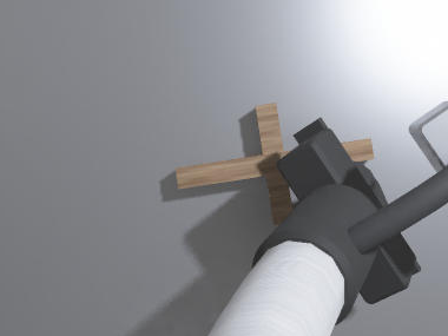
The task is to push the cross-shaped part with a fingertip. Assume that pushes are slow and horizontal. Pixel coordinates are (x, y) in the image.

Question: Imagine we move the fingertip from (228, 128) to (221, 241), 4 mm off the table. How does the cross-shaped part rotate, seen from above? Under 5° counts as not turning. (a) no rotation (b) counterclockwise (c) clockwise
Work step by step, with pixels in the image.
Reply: In the image, it goes mostly down.
The center of mass is at (274, 163).
The push's line passes left of the center of mass.
Pushing down, left of the center of mass, turns it counterclockwise.
Answer: b
